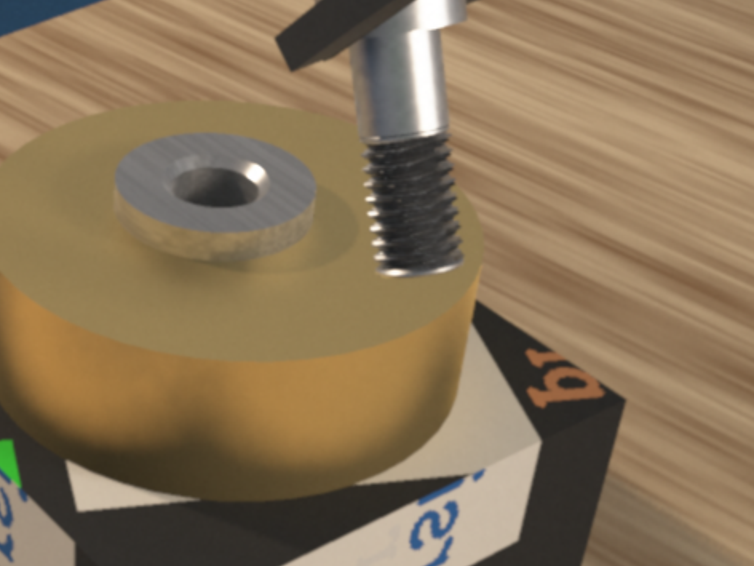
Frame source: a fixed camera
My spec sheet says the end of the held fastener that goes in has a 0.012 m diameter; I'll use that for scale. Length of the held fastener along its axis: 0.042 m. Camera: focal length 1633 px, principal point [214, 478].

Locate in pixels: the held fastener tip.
[419, 269]

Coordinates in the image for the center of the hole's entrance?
[215, 180]

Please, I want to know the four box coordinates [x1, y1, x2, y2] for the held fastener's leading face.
[376, 259, 463, 279]

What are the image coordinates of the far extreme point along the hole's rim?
[220, 159]

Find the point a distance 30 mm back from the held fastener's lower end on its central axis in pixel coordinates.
[393, 33]

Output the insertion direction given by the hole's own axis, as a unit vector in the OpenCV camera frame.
[-0.06, 0.77, 0.63]

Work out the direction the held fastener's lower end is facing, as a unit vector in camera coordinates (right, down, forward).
[0.15, 0.95, 0.29]

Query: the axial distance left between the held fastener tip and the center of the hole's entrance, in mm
8.2 mm

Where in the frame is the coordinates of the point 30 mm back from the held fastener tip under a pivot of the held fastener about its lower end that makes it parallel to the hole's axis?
[454, 54]

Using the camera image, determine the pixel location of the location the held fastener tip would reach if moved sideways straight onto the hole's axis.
[219, 130]

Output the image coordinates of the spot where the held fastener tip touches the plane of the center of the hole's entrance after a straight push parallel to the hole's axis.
[411, 321]

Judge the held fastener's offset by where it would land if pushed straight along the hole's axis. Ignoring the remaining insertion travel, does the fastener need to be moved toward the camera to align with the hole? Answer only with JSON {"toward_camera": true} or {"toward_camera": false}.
{"toward_camera": false}

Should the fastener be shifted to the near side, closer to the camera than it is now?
No

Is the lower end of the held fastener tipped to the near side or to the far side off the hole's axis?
Near side

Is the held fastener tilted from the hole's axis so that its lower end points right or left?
Right

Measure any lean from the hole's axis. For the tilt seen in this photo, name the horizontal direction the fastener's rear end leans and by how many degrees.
Left, 13.7°
